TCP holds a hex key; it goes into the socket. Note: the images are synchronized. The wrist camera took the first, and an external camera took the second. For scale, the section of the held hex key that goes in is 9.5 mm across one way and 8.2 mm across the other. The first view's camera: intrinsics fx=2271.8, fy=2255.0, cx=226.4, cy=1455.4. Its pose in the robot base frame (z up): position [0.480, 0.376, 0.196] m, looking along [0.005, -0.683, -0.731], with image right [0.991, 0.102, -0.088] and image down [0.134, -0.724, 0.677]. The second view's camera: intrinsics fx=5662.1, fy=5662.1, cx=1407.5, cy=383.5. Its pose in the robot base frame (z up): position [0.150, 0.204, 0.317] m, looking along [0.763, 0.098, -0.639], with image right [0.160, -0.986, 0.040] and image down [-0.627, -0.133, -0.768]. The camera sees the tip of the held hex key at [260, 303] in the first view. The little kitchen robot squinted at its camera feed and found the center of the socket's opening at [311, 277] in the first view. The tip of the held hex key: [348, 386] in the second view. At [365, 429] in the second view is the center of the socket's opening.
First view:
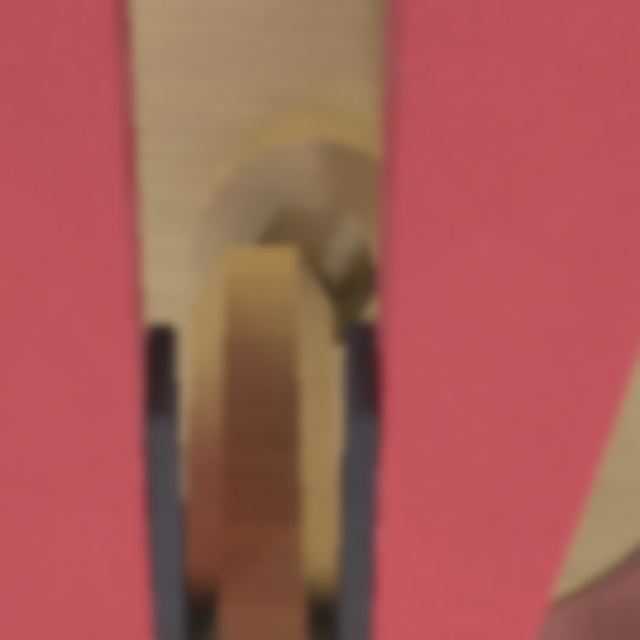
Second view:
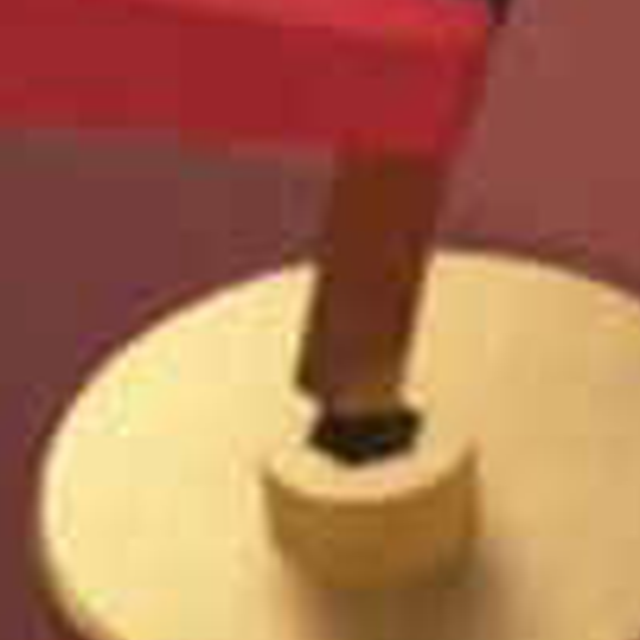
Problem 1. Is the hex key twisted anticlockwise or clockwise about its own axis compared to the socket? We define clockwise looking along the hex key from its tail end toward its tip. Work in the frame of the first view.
anticlockwise

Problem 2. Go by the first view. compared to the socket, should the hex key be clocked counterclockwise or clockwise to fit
clockwise

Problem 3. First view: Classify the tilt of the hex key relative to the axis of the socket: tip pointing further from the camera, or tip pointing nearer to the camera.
nearer

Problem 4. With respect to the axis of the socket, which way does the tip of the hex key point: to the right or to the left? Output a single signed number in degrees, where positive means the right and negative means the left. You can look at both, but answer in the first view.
-7

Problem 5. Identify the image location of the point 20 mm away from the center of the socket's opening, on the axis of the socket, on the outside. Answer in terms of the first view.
[292, 370]

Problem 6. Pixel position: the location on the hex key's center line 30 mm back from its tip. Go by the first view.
[262, 574]

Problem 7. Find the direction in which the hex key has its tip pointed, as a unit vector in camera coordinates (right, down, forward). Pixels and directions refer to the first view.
[0.01, -0.83, 0.56]

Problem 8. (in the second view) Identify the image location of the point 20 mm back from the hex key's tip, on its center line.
[391, 180]

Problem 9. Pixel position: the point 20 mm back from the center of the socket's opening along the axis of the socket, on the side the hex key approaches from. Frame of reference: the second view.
[344, 230]

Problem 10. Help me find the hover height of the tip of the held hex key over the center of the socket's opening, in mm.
6.9 mm

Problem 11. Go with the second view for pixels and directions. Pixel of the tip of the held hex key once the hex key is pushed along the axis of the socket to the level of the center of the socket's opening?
[355, 454]

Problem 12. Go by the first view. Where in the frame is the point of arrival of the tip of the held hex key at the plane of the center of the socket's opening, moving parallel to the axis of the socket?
[268, 273]

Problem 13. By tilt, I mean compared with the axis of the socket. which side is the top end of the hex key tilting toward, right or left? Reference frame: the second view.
right

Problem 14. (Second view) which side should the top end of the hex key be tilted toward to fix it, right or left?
left

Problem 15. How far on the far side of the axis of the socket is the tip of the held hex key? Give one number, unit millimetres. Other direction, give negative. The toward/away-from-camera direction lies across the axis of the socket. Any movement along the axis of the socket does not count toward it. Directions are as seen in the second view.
-2.9

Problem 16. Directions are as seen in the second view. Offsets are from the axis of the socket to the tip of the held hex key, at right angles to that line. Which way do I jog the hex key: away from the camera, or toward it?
away
